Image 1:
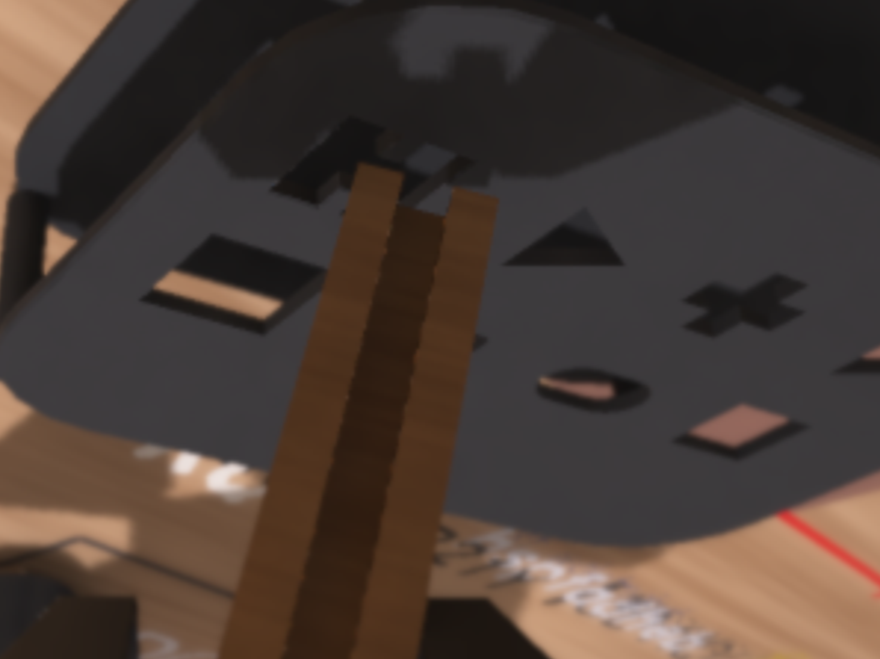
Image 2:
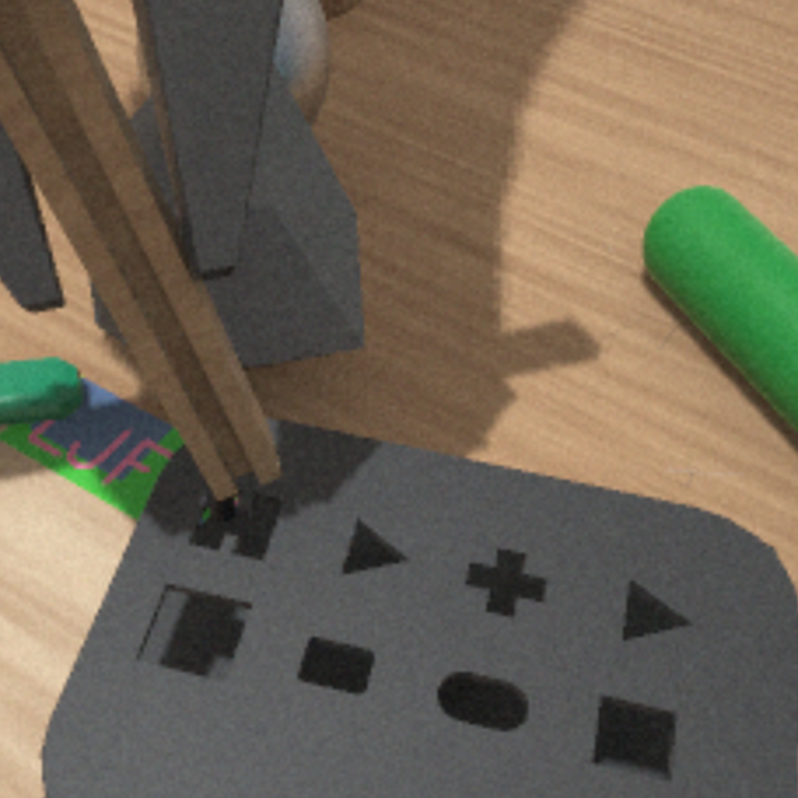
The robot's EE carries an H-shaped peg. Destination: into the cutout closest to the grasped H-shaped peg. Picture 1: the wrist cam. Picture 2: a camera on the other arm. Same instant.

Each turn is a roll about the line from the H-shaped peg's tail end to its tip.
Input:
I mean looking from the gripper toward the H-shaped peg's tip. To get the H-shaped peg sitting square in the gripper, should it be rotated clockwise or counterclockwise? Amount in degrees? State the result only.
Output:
Counterclockwise, 4°

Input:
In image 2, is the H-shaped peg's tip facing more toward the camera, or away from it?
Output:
Away

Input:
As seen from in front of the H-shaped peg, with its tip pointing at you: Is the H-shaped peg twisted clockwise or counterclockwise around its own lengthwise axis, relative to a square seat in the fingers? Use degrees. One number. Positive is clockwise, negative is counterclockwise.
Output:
-4
